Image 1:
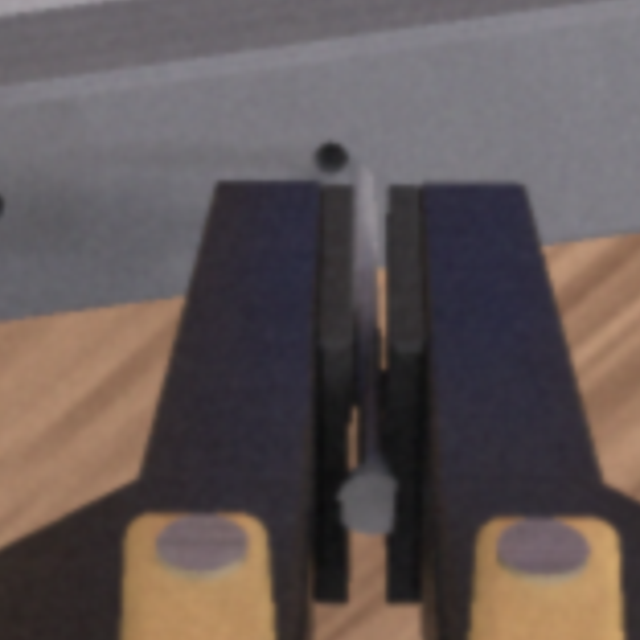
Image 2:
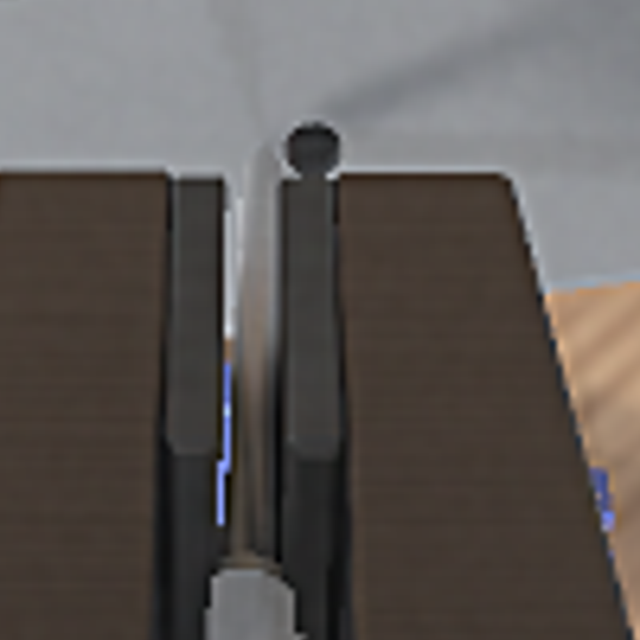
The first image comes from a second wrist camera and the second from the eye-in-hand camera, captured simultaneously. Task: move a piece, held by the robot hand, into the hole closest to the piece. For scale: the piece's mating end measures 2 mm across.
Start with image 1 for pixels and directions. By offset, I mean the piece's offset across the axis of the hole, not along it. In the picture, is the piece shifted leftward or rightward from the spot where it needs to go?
It's shifted rightward.
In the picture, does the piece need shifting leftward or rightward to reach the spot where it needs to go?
It needs shifting leftward.
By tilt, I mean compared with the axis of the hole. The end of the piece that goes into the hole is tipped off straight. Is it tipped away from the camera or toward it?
toward
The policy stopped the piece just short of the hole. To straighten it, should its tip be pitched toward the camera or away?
Its tip should be pitched away from the camera.
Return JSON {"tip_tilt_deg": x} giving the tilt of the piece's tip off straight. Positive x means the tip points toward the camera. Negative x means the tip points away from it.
{"tip_tilt_deg": 2}
